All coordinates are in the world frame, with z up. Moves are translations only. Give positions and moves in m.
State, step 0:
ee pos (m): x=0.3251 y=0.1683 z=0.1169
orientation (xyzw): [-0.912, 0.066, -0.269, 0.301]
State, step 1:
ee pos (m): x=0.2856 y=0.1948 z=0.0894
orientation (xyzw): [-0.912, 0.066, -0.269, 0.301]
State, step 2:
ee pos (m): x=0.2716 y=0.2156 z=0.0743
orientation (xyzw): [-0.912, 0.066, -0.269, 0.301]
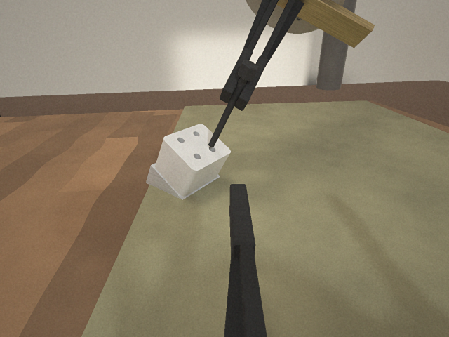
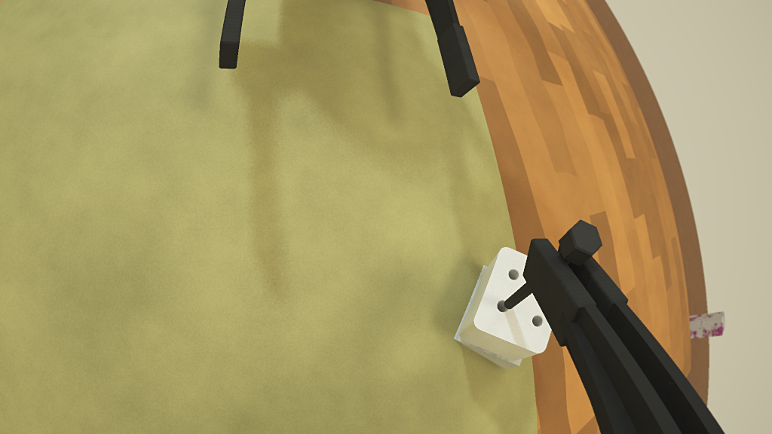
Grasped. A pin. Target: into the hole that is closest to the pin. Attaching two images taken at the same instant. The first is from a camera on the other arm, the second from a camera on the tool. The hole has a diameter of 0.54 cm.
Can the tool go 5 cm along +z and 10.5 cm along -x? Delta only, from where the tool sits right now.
x=-0.1050 y=0.0000 z=0.0500
